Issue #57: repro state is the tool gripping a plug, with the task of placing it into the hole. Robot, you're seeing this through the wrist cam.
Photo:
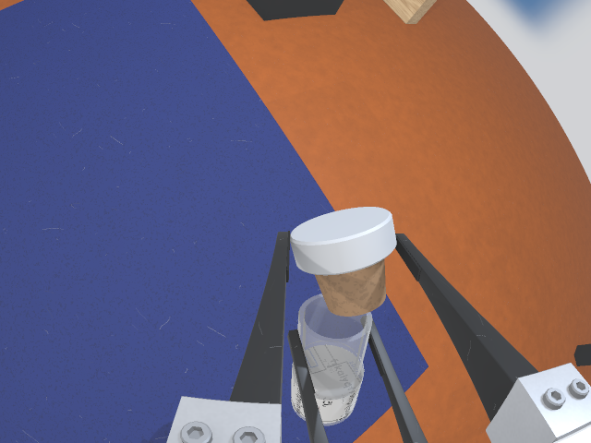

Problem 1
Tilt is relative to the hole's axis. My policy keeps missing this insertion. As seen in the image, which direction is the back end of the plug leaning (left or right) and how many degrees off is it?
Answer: Left, 18 degrees
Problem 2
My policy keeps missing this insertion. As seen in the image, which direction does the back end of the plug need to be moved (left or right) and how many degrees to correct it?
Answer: Right, 18 degrees
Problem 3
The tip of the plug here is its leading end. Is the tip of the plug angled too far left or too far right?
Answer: Too far right
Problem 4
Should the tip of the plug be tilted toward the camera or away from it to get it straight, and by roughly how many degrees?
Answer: Away from the camera, 8°
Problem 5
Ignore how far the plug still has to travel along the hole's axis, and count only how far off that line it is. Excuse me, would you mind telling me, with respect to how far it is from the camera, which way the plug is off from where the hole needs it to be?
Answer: Too near the camera
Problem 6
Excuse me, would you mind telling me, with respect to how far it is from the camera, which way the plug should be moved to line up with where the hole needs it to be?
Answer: Farther from the camera
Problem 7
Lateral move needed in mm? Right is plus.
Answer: -9 mm
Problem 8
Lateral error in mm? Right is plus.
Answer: 9 mm
